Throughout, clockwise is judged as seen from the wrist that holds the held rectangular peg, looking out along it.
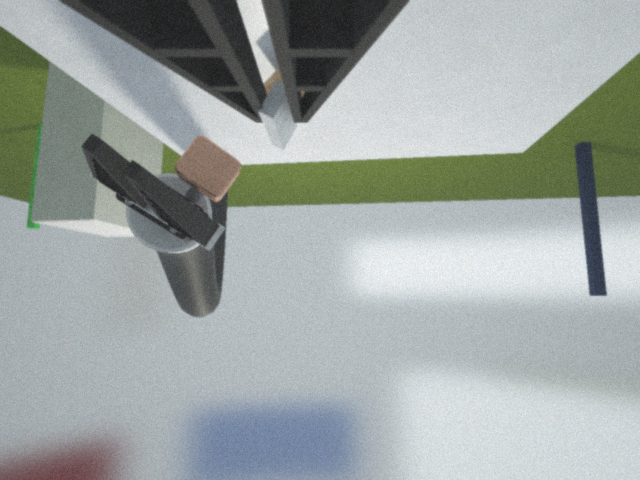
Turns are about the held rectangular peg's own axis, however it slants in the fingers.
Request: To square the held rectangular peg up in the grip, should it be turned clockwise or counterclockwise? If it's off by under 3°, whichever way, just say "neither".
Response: counterclockwise
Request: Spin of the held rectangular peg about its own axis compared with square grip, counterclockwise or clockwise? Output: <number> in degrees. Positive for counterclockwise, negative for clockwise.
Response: -28
